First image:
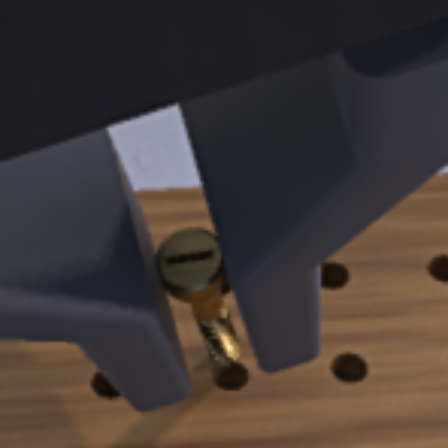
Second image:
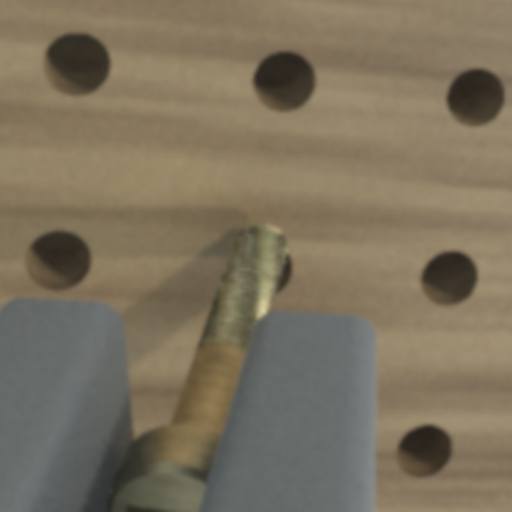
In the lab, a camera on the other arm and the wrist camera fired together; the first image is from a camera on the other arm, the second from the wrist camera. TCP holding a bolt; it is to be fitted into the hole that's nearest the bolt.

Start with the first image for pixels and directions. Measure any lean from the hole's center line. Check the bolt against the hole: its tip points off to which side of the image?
Right
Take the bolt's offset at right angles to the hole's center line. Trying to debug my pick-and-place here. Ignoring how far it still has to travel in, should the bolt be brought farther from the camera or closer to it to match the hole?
Closer
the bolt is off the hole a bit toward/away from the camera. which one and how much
away, 2.5 mm
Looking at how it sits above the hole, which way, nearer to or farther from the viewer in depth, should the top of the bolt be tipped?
Away from the viewer
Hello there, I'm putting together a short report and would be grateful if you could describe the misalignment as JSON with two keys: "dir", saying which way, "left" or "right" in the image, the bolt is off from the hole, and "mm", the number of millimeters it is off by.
{"dir": "left", "mm": 0.9}
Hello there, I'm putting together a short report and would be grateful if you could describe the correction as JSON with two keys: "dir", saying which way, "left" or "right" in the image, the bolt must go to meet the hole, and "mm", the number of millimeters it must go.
{"dir": "right", "mm": 0.9}
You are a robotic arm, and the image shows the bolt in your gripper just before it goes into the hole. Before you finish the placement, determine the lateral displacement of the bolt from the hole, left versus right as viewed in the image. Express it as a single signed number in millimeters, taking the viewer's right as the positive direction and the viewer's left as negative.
-0.9 mm
